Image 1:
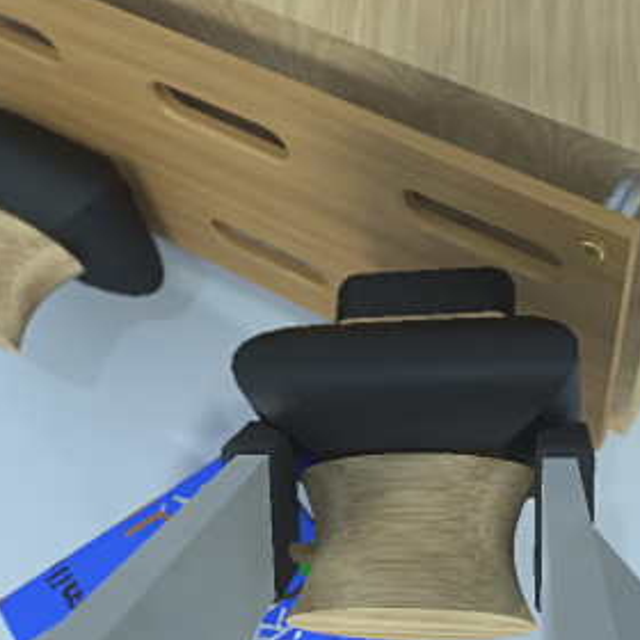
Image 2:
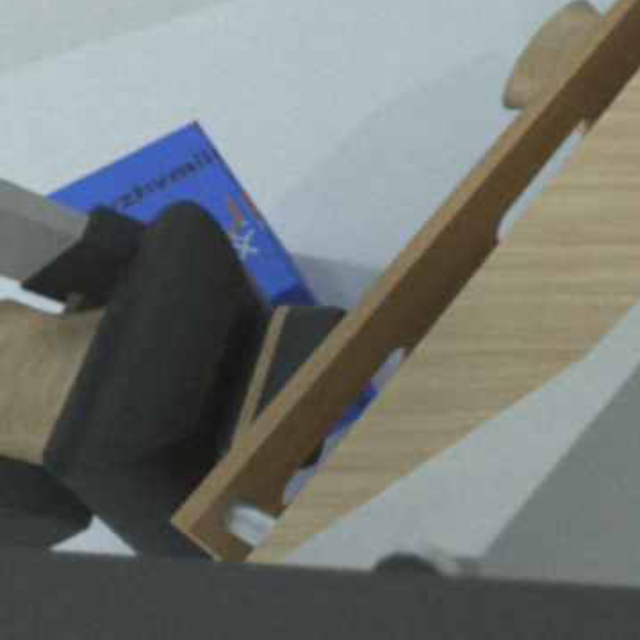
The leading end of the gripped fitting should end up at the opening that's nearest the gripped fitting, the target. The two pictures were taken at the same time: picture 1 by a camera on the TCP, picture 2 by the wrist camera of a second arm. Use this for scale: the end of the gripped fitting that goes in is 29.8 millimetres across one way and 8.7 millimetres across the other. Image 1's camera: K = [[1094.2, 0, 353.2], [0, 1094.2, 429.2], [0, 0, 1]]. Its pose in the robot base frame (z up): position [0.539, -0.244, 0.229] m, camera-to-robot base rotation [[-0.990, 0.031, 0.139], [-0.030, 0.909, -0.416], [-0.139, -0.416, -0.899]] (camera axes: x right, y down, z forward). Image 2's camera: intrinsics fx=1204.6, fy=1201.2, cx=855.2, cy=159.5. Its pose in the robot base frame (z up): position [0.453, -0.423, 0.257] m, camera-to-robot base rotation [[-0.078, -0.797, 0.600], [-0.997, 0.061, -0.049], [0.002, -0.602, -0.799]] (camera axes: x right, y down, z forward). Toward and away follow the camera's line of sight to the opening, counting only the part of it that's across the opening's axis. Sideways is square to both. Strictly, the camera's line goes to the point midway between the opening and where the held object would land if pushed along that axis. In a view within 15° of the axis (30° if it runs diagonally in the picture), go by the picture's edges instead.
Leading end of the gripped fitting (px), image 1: (425, 283)
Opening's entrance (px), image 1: (479, 237)
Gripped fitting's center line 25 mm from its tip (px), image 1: (419, 417)
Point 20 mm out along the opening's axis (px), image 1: (416, 331)
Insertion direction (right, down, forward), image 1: [0.53, -0.80, 0.29]
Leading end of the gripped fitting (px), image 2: (329, 384)
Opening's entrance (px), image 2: (336, 418)
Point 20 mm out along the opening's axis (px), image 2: (240, 368)
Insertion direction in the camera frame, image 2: [0.90, 0.36, -0.26]
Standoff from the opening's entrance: 8.7 mm
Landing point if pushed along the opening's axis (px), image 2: (370, 405)
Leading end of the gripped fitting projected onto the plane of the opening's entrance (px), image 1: (452, 244)

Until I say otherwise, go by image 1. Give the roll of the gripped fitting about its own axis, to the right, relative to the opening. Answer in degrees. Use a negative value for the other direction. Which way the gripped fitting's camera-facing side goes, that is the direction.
-4

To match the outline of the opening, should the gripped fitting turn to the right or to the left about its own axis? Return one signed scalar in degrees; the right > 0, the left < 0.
4

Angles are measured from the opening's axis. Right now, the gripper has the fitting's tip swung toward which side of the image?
Left

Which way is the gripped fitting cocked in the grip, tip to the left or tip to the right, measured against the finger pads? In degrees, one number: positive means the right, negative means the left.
0

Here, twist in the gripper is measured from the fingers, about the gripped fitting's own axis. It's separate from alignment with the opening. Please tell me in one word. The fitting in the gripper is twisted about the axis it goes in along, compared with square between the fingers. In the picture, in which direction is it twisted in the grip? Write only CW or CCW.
CCW

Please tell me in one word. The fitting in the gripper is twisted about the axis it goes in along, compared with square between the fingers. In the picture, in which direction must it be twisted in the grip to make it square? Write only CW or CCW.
CW

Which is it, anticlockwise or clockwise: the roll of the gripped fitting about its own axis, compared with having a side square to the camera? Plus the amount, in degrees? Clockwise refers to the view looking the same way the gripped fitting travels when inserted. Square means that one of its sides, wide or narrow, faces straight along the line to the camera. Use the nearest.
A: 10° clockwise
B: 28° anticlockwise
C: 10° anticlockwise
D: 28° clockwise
C

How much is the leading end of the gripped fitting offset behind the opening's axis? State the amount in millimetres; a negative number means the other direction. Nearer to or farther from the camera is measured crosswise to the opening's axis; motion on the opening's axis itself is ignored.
7.4

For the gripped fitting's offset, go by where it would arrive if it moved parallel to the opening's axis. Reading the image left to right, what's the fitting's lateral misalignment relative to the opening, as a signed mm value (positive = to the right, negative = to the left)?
-3.0 mm

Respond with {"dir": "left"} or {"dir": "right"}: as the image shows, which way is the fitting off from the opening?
{"dir": "left"}

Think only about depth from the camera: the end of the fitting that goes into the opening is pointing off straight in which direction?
Away from the camera

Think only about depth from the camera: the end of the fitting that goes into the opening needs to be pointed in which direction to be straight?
Toward the camera
